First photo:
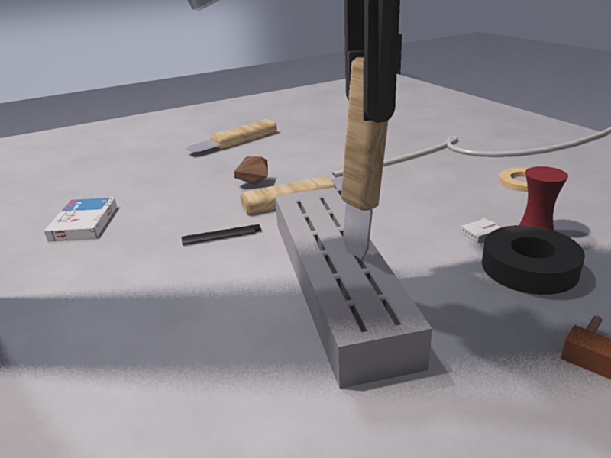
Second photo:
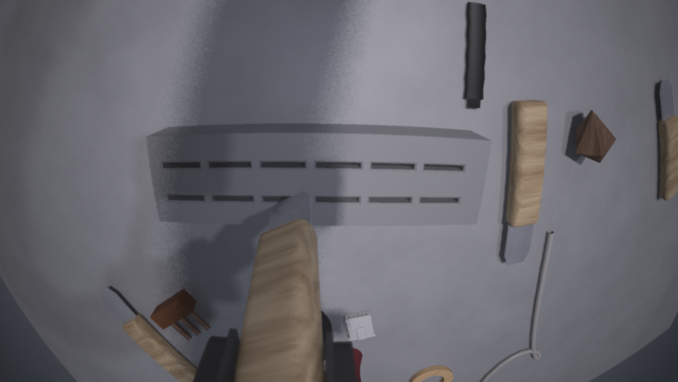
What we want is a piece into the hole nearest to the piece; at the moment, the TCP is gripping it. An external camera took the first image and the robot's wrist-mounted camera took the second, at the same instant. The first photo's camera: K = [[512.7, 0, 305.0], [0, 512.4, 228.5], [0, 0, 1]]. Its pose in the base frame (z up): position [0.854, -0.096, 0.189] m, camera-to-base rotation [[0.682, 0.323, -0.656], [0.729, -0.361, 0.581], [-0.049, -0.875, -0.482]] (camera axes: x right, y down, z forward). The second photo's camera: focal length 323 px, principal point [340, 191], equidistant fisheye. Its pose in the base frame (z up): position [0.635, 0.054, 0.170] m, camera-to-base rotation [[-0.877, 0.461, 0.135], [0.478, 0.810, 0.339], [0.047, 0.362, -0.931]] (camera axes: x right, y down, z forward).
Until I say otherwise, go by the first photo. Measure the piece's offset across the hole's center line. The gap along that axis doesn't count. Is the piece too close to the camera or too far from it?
Too far
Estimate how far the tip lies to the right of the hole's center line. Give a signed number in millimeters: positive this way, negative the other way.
-2.7
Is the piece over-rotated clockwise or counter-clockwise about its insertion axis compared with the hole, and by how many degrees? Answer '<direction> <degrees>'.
counter-clockwise 25
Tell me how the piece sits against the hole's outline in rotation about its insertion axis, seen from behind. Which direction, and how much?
Counterclockwise, 25 degrees
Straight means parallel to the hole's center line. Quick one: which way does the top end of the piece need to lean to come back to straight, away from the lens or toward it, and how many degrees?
Toward the lens, 4°
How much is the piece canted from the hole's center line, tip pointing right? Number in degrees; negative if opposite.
-5
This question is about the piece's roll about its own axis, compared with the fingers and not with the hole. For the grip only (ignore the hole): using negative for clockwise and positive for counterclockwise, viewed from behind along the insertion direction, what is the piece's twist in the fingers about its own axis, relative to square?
25°
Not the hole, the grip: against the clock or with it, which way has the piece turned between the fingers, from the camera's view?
against
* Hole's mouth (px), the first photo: [358, 258]
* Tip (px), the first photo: [354, 254]
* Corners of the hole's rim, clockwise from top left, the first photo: [351, 249], [355, 248], [367, 267], [362, 268]
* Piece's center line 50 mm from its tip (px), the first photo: [362, 175]
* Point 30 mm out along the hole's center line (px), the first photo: [358, 212]
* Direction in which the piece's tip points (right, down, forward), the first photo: [-0.05, 0.91, 0.42]
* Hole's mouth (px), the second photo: [283, 200]
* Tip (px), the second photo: [291, 197]
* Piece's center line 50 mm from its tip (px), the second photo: [285, 265]
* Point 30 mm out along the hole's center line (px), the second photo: [275, 229]
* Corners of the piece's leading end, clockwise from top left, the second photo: [279, 201], [303, 191], [304, 193], [280, 203]
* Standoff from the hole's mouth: 0.2 mm
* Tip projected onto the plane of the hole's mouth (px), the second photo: [291, 197]
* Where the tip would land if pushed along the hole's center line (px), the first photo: [354, 255]
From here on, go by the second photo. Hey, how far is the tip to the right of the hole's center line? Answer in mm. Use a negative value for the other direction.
+3.4
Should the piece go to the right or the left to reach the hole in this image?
The left
